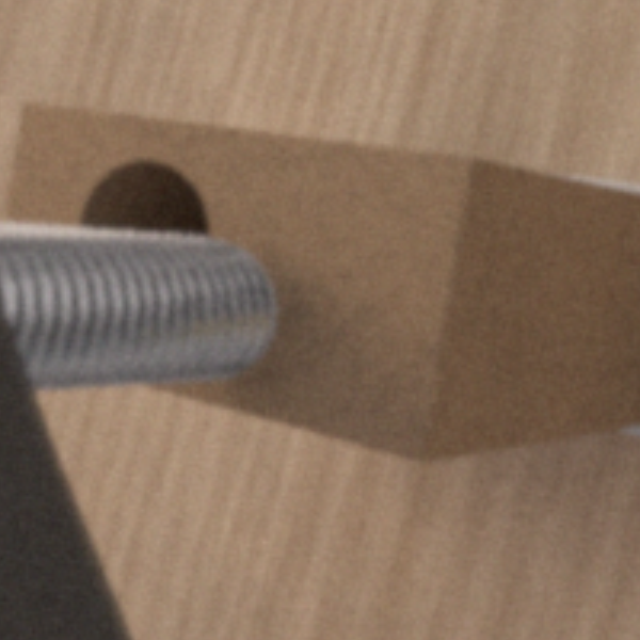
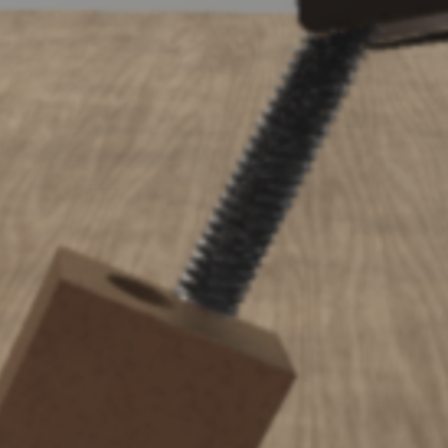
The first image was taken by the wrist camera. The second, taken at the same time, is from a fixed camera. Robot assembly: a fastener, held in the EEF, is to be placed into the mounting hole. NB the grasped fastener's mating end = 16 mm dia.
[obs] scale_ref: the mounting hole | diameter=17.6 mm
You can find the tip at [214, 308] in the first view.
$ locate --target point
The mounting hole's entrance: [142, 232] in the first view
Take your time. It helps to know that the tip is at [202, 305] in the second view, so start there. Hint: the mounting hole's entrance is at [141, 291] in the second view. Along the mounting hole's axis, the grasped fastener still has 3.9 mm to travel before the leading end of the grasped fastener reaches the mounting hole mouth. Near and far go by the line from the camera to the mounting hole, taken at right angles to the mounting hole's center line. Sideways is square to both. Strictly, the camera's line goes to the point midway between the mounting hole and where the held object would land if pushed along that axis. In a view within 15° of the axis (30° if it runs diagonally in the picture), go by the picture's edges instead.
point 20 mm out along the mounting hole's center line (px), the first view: [47, 225]
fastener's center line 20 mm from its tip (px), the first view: [118, 308]
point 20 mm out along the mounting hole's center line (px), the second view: [180, 212]
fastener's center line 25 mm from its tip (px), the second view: [254, 203]
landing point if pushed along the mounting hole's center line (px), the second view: [195, 320]
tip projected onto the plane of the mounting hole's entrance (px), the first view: [231, 308]
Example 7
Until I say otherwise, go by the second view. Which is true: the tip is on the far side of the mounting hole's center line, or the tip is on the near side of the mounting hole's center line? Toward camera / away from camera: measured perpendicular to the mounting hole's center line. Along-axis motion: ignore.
near side
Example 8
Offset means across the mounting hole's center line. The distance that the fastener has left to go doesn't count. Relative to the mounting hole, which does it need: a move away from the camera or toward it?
away
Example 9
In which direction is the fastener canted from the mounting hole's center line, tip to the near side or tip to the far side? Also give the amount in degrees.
far side, 0.4°
